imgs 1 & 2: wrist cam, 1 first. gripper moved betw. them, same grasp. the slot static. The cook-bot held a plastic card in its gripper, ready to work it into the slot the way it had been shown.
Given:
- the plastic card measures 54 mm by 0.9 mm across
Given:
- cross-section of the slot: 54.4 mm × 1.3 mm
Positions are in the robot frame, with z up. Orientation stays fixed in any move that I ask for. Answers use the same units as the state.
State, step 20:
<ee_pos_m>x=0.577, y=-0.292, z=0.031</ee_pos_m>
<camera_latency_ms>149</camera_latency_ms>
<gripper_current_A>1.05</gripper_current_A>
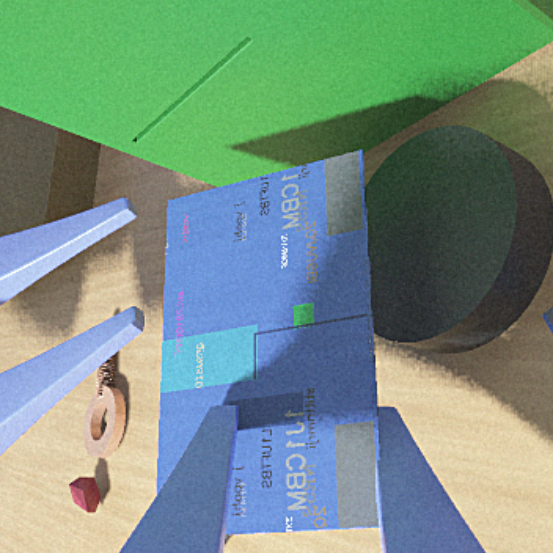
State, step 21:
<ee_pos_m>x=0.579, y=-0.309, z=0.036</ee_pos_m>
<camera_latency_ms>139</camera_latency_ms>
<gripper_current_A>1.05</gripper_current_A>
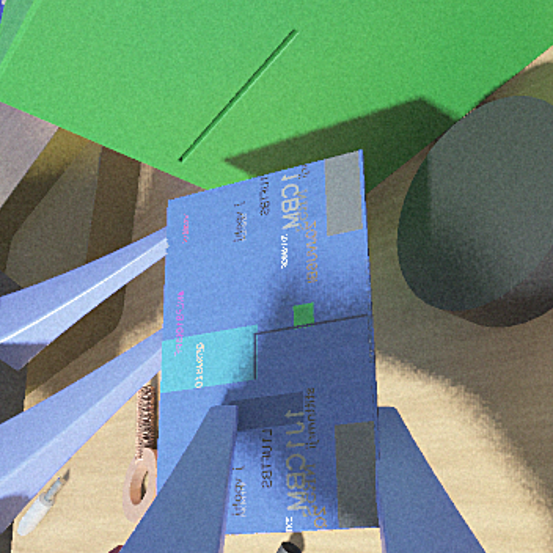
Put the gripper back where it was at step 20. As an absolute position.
x=0.577, y=-0.292, z=0.031

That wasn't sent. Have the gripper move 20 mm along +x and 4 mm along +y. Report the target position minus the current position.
x=0.020, y=0.004, z=0.000

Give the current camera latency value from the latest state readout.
139 ms
